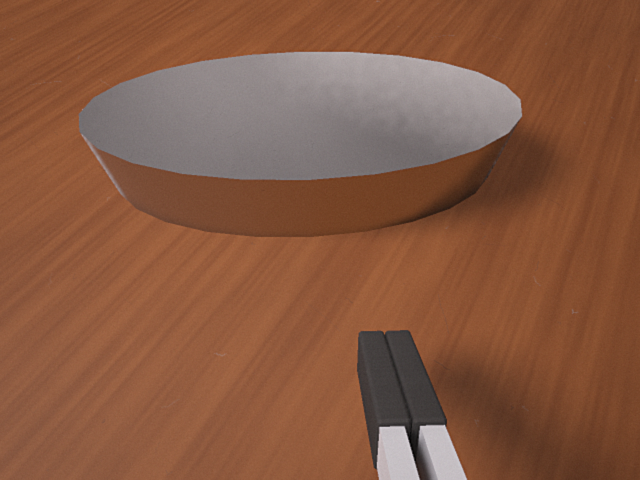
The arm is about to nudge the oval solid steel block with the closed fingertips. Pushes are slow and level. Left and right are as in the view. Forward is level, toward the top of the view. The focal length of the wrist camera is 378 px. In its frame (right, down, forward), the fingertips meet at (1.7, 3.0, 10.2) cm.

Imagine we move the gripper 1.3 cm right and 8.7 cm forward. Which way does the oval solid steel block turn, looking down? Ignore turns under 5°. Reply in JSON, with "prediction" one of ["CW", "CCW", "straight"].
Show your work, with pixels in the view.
The push goes from (382, 351) to (395, 132).
In the view, it goes mostly up.
The center of mass is at (306, 140). Projected to the push's height, it's at (306, 124).
The push's line passes right of the center of mass.
Pushing up, right of the center of mass, turns it counterclockwise.
Answer: {"prediction": "CCW"}
